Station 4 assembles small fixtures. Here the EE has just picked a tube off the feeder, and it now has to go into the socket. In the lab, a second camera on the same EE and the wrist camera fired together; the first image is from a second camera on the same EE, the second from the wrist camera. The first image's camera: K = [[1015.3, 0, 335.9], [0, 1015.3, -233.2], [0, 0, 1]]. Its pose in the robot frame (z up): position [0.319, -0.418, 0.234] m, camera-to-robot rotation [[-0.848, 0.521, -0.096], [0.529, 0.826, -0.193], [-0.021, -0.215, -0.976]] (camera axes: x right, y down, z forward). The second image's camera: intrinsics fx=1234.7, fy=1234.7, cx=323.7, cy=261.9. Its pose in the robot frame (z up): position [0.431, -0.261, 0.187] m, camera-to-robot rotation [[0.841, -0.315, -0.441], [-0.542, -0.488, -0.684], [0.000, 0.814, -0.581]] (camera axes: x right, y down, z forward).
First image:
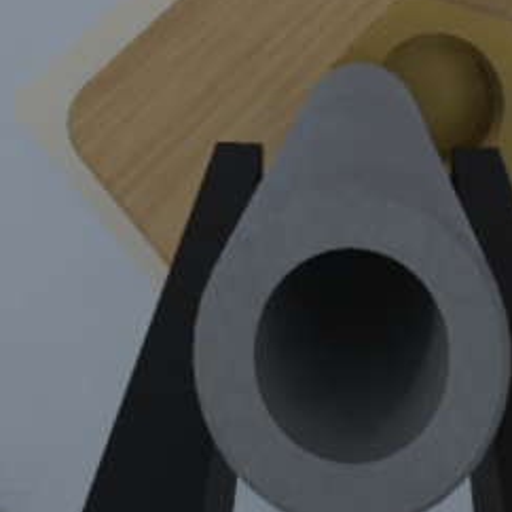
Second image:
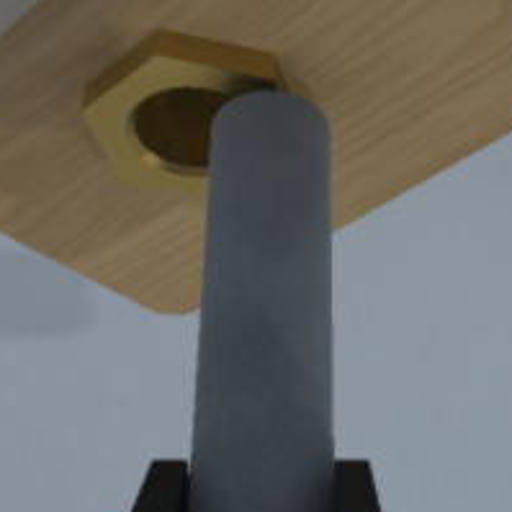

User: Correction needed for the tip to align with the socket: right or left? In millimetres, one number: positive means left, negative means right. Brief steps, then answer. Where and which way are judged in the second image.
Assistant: Tip at (271, 131), socket at (194, 133)
Gap along the axis ≈ 2.7 mm
Pushed straight in, it lands at (271, 120)
Its miss has a component of 76.3 px right
Scale that way ≈ 5.45 px/mm
Offset = 76.3 / 5.45 = 14.0 mm
=> 14.0
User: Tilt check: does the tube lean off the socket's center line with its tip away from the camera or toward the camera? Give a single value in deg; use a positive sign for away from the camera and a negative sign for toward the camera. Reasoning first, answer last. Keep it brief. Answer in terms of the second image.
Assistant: Tip at (271, 131)
50 mm back along its center line: (264, 369)
If it were straight, that would be at (263, 369)
The difference has a component of 0.1 px toward the camera
At about 3.23 px/mm, that's 0.1 / 3.23 = 0.0 mm
Its rear end leans asin(0.0 / 50) = 0° that way
=> 0
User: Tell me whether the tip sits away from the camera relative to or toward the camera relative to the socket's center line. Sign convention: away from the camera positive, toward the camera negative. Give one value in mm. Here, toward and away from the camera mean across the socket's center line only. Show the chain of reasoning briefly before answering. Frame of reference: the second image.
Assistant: Tip at (271, 131), socket at (194, 133)
Gap along the axis ≈ 2.7 mm
Pushed straight in, it lands at (271, 120)
Its miss has a component of 18.3 px toward the camera
Scale that way ≈ 3.62 px/mm
Offset = 18.3 / 3.62 = 5.1 mm
=> -5.1
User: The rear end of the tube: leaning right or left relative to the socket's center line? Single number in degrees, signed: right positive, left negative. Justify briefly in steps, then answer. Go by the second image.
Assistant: Tip at (271, 131)
50 mm back along its center line: (264, 369)
If it were straight, that would be at (263, 369)
The difference has a component of 1.7 px right
At about 6.32 px/mm, that's 1.7 / 6.32 = 0.3 mm
Its rear end leans asin(0.3 / 50) = 0° that way
=> 0
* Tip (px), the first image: (359, 122)
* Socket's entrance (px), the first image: (436, 102)
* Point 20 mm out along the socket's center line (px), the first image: (445, 114)
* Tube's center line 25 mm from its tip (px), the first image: (358, 142)
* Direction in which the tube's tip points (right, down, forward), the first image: [0.03, 0.21, 0.98]
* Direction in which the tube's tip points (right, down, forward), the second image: [-0.01, -0.81, 0.58]
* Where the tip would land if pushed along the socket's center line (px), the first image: (359, 121)
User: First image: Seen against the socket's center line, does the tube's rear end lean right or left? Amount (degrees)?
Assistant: 0°
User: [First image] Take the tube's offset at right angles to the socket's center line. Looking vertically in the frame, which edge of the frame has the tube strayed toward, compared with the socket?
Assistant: The bottom edge
